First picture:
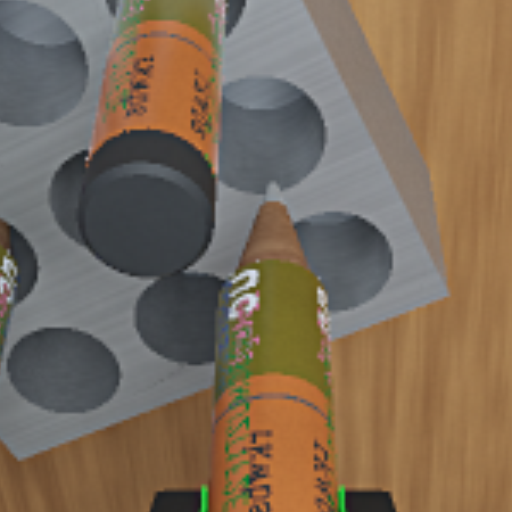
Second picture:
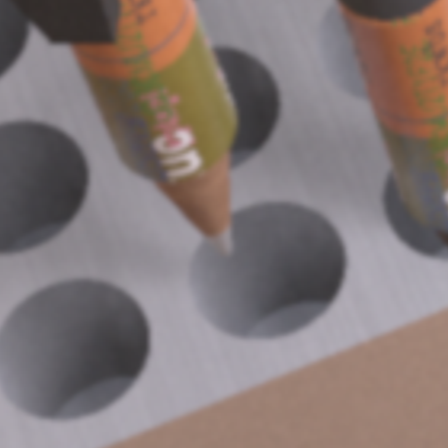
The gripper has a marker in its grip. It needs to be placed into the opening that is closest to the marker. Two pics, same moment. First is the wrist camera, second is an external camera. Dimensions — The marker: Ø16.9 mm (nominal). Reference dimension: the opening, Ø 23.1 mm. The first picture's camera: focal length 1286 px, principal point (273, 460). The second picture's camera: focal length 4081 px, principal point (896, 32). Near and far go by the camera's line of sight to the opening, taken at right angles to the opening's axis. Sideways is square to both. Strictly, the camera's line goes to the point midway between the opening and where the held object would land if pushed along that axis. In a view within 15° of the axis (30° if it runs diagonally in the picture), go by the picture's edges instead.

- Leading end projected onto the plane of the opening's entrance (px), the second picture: (238, 283)
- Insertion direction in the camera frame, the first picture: [0.00, -0.70, 0.72]
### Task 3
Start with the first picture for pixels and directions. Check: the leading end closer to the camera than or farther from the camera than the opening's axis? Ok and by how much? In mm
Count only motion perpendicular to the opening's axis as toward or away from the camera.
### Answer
3.9 mm farther
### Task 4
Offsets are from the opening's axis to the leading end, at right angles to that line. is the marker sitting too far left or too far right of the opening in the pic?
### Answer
too far right
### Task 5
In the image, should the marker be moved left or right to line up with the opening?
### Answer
Left
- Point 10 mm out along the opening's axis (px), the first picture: (259, 167)
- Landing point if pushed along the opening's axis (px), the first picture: (273, 157)
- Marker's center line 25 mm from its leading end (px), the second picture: (187, 160)
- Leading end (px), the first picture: (273, 186)
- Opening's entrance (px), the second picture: (267, 269)
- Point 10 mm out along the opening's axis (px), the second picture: (254, 235)
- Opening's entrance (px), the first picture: (260, 137)
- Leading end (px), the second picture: (225, 250)
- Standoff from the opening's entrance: 9.5 mm
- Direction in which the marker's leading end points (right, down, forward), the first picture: [0.00, -0.70, 0.72]
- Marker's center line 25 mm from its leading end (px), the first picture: (273, 272)
